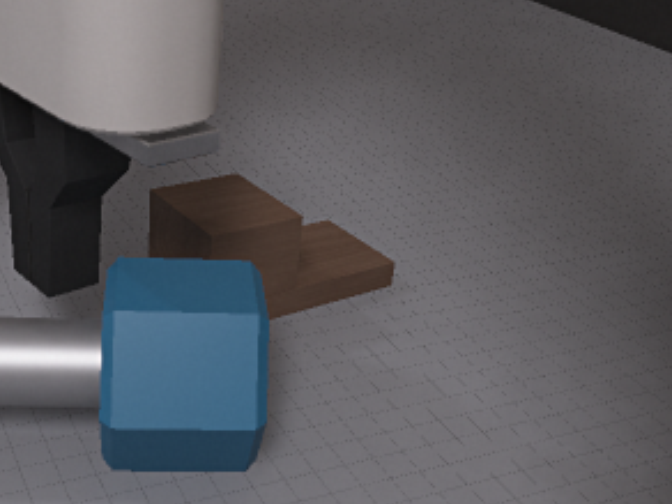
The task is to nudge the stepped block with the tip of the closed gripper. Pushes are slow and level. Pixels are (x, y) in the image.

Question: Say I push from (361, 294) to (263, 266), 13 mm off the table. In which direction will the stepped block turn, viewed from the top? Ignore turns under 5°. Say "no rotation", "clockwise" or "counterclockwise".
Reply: clockwise
